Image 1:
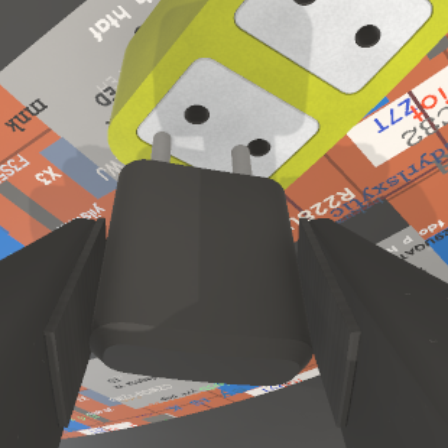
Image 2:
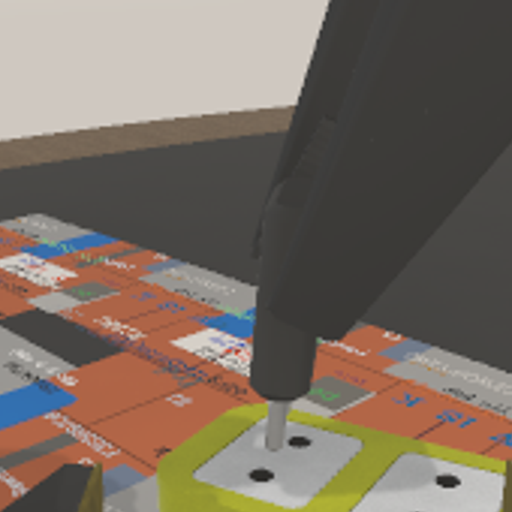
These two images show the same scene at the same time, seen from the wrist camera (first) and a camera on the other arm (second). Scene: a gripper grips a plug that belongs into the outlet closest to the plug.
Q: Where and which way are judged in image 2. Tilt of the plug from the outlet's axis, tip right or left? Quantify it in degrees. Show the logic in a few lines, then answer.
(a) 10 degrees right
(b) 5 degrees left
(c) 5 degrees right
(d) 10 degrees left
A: Tip at (277,430)
50 mm back along its center line: (297,236)
If it were straight, that would be at (278,236)
The difference has a component of 18.6 px right
At about 4.36 px/mm, that's 18.6 / 4.36 = 4.3 mm
Its tail end leans asin(4.3 / 50) = 5° that way, so its tip points left
=> b
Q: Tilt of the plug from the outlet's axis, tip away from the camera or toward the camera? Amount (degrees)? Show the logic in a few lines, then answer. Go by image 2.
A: If it were straight, the plug would be seen about 62° from end-on
It's seen about 62° from end-on
Its tail end leans 62 - 62 = 0°
=> 0 degrees
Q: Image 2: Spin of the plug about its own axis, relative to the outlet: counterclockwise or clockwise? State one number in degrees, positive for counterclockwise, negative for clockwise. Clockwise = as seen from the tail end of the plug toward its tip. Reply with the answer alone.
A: 23
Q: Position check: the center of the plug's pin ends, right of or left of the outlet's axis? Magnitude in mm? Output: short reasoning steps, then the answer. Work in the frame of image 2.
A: Tip at (277,430), outlet at (281,458)
Gap along the axis ≈ 4.4 mm
Pushed straight in, it lands at (277,445)
Its miss has a component of 3.6 px left
Scale that way ≈ 4.03 px/mm
Offset = 3.6 / 4.03 = 0.9 mm
=> Left, 0.9 mm
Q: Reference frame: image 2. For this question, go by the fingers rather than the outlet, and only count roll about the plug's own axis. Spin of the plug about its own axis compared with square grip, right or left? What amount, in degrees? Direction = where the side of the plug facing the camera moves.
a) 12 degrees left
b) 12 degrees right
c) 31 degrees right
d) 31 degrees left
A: a
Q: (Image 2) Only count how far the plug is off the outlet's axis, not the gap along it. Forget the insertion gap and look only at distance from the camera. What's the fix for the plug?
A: Move it toward the camera.
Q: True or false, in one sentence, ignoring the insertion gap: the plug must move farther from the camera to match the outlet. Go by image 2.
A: False, it must not move farther from the camera.
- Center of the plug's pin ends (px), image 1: (201,144)
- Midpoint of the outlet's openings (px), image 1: (228,131)
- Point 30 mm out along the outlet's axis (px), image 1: (233,225)
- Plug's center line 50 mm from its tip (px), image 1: (202,316)
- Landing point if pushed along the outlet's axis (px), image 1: (201,132)
